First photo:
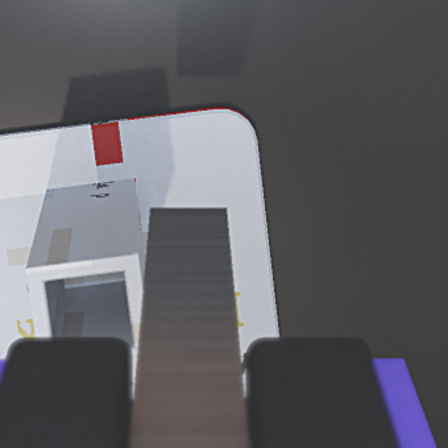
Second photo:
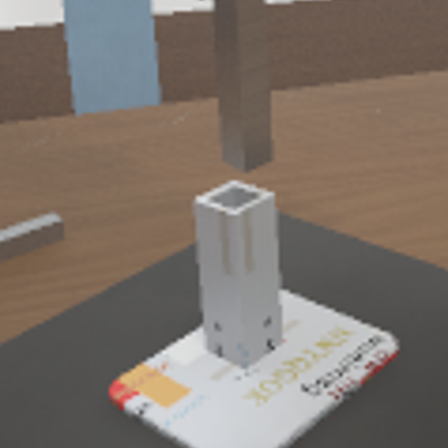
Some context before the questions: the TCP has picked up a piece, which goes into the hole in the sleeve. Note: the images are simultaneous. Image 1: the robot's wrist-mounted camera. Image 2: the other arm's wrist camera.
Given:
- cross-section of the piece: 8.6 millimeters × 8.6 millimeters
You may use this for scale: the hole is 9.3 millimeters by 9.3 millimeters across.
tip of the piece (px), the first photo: (188, 244)
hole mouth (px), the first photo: (89, 315)
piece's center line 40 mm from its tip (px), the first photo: (189, 418)
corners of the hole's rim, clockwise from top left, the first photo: (43, 282), (124, 271), (134, 348), (54, 358)
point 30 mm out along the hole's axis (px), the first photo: (80, 425)
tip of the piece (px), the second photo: (247, 160)
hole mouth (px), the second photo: (234, 196)
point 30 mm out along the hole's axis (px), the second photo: (225, 69)
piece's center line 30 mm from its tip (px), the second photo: (241, 43)
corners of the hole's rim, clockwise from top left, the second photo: (205, 199), (234, 185), (263, 194), (234, 209)
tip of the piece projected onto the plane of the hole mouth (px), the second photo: (248, 171)
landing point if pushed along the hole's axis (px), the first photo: (187, 237)
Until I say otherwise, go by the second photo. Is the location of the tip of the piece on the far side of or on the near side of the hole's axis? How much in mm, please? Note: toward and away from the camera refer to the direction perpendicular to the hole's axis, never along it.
far side, 14.1 mm
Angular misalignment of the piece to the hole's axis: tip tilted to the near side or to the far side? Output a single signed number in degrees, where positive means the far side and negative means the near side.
5
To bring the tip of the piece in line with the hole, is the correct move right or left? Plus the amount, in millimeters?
left, 3.6 mm
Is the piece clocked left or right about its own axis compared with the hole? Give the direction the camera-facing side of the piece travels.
left
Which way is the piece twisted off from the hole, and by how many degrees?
Clockwise, 7°
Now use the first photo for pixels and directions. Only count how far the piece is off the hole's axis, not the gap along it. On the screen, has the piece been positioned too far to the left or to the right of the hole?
It has been positioned too far to the right.
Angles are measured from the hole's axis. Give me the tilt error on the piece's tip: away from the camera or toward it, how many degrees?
Toward the camera, 5°
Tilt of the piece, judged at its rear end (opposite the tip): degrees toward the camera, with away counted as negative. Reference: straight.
-5°
